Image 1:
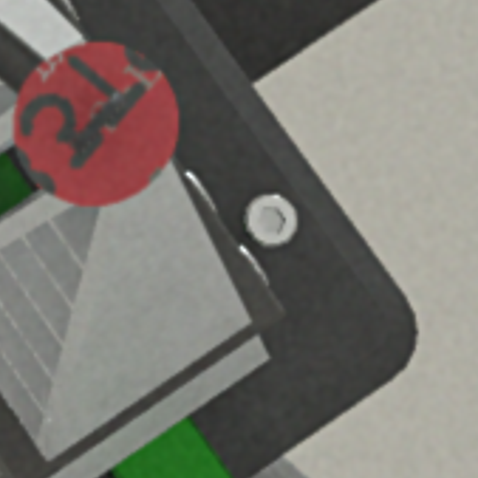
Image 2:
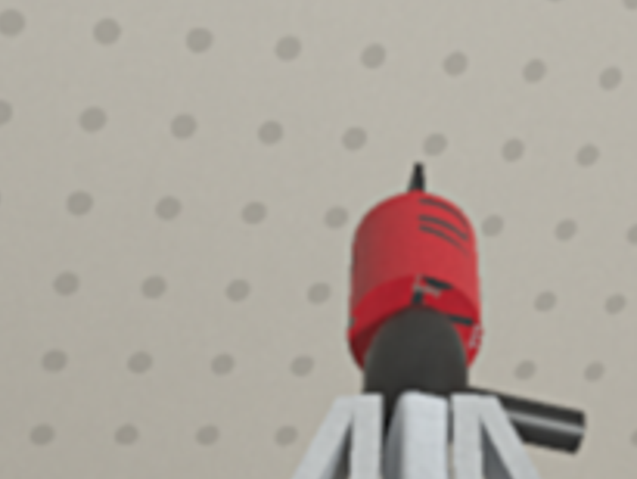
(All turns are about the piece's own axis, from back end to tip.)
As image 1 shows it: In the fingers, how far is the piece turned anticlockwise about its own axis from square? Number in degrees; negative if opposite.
15
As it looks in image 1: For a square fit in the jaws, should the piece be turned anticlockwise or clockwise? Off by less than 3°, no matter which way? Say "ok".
clockwise
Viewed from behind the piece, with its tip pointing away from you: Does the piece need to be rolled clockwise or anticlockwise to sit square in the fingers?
anticlockwise
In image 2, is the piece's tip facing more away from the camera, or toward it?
away
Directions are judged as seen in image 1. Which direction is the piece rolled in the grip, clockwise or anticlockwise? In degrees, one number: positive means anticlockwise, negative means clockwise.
15
